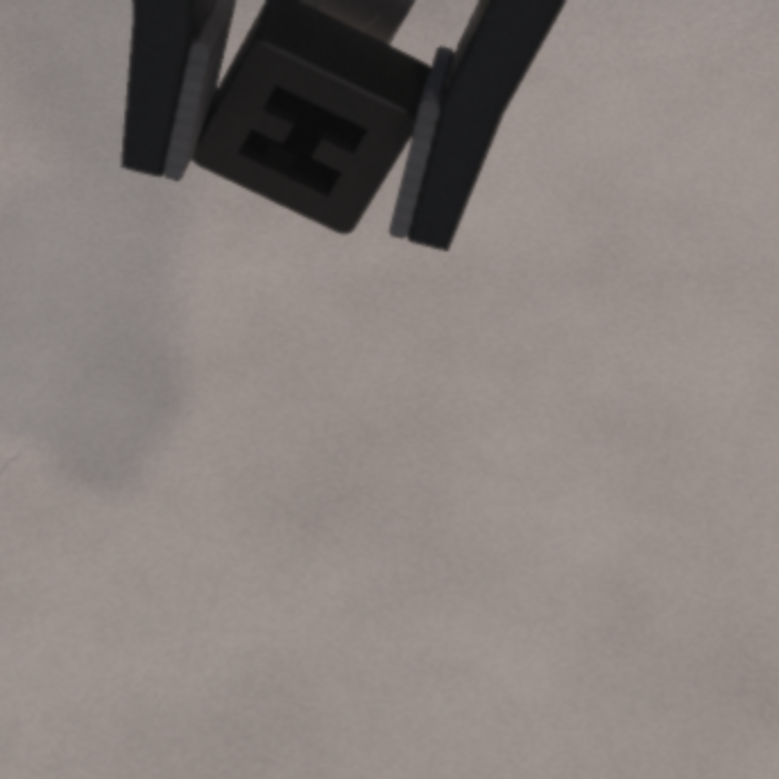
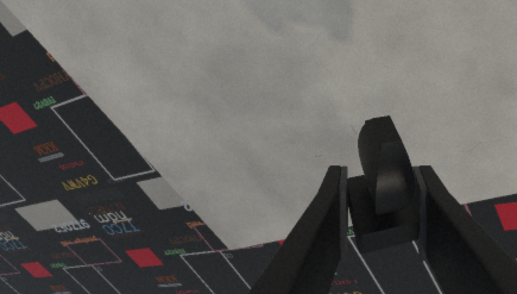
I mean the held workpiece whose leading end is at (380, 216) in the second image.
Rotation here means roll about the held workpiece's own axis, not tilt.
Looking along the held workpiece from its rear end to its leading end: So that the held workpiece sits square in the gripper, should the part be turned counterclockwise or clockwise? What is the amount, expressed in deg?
Clockwise, 13.8°
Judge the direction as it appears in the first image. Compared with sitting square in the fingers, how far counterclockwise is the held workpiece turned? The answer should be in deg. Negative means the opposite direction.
-13.8
